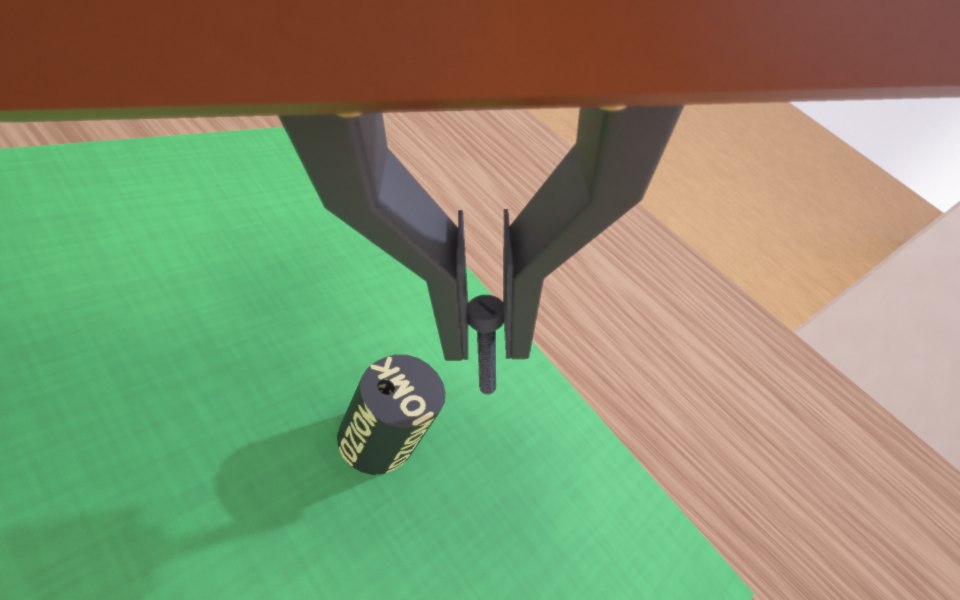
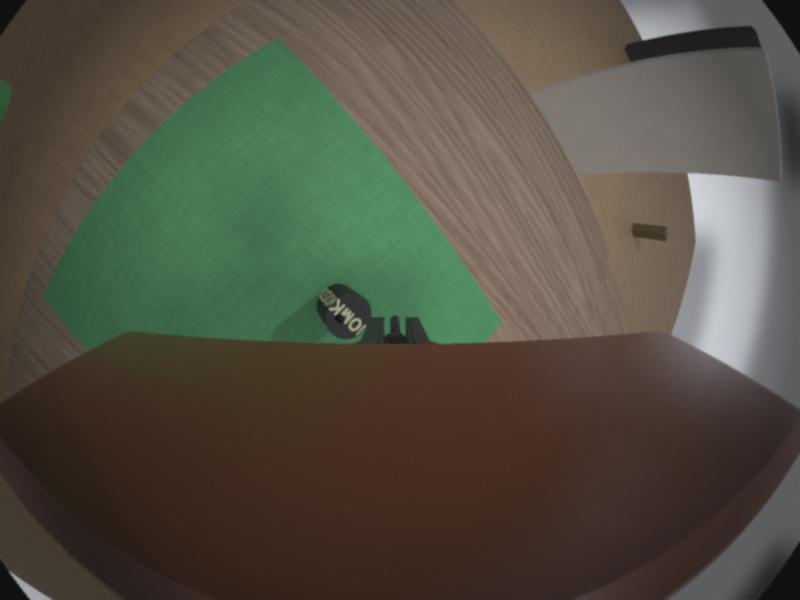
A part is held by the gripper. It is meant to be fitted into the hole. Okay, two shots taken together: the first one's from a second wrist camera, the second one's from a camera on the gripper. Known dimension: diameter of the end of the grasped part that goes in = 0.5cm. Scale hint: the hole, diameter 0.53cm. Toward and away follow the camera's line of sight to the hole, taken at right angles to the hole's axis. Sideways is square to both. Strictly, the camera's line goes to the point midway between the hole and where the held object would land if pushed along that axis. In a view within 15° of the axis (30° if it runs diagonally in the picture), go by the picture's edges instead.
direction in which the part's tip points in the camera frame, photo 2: [0.00, -0.24, 0.97]
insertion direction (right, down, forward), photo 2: [-0.41, -0.21, 0.89]
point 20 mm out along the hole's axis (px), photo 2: (350, 330)
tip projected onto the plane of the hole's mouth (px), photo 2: (386, 313)
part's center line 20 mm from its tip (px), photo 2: (395, 333)
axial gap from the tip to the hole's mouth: 11 mm

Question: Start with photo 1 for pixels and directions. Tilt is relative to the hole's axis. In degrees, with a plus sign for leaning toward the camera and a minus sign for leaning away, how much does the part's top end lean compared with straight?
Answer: +11°

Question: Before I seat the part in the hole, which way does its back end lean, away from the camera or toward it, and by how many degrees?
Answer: Toward the camera, by 11 degrees.

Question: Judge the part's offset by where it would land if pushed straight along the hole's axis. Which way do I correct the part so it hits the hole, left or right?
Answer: left

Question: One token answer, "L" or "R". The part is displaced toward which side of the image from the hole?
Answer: R
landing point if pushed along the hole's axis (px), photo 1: (473, 407)
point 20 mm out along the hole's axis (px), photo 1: (407, 346)
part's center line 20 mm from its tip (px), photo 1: (486, 344)

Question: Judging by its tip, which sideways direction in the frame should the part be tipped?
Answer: Left

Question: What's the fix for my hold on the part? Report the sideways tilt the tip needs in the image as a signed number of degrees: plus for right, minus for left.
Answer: -22°
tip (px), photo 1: (487, 387)
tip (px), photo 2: (394, 319)
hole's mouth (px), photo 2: (339, 318)
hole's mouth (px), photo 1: (386, 386)

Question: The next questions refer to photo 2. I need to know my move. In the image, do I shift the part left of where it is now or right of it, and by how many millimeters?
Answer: Left of it, 27 mm

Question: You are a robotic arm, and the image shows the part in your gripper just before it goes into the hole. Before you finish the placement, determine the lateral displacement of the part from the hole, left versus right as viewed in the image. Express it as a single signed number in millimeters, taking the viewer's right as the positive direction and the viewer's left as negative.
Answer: +27 mm
